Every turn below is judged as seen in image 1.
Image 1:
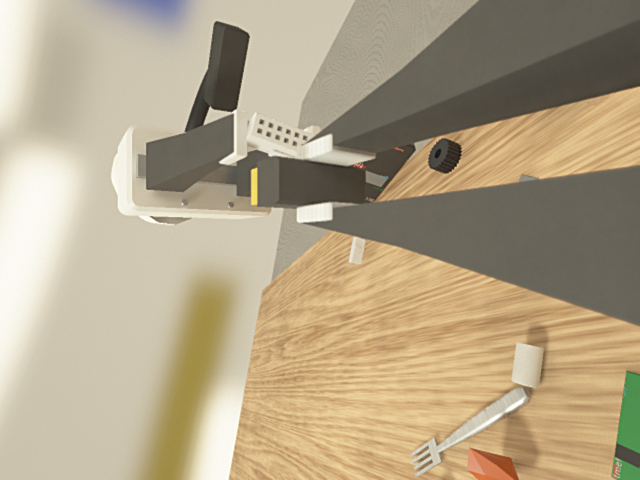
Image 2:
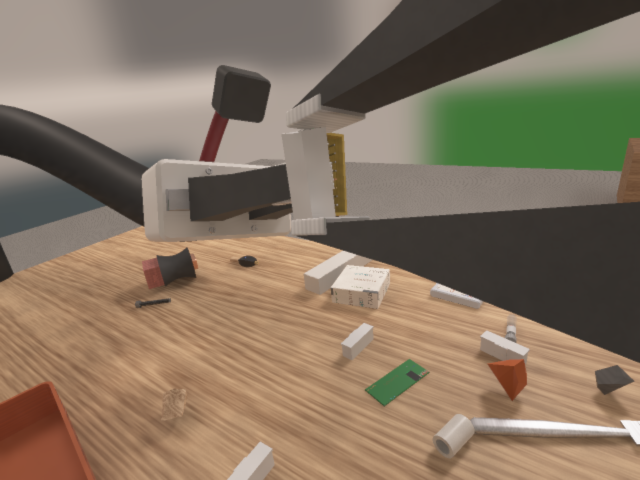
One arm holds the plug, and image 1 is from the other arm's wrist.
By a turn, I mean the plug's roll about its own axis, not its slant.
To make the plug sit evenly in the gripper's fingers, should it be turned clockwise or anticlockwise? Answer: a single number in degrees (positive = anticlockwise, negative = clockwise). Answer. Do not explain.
13.5
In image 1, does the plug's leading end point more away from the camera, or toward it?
Toward
